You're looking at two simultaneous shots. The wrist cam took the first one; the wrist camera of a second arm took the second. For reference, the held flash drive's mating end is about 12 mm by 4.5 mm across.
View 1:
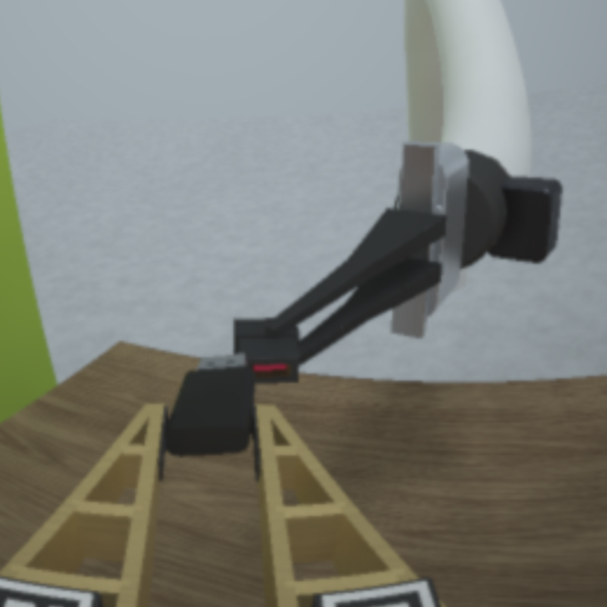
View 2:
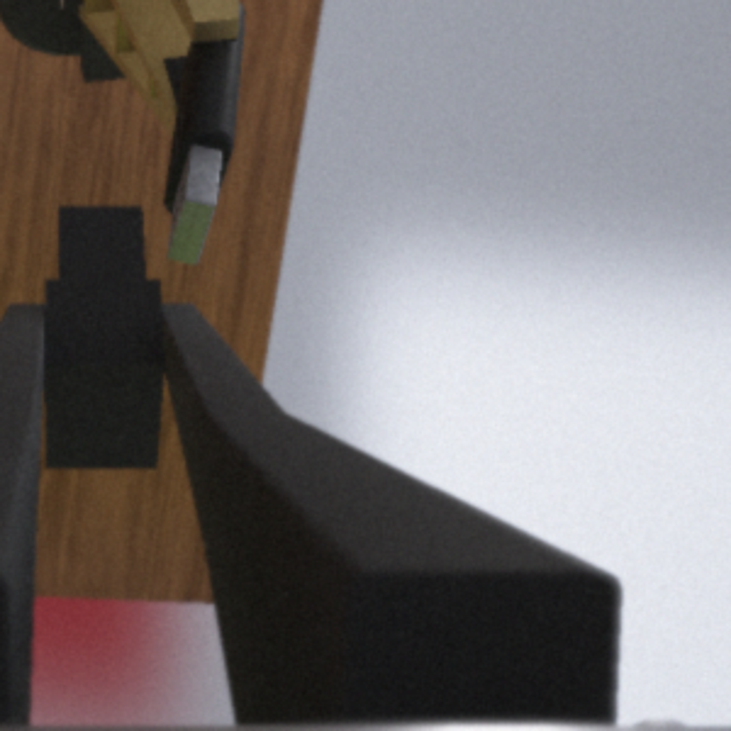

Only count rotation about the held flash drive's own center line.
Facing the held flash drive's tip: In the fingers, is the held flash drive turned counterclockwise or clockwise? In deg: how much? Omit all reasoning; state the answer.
Clockwise, 9°
